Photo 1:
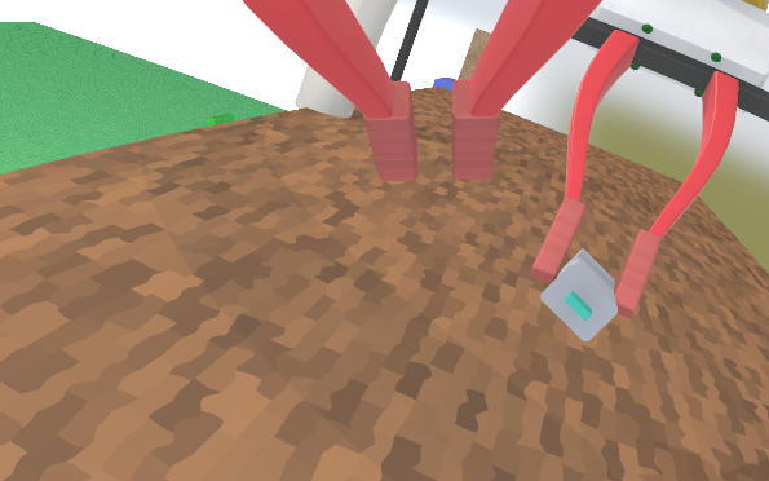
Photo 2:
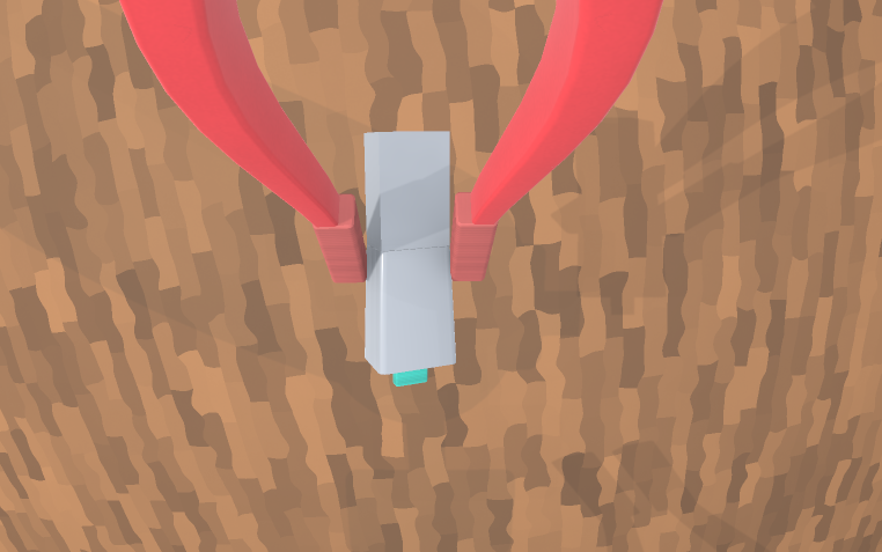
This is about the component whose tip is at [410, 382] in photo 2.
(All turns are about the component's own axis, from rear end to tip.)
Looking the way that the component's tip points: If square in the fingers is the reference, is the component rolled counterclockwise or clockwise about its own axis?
Counterclockwise
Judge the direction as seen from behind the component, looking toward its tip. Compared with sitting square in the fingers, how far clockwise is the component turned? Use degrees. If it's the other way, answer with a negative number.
-21
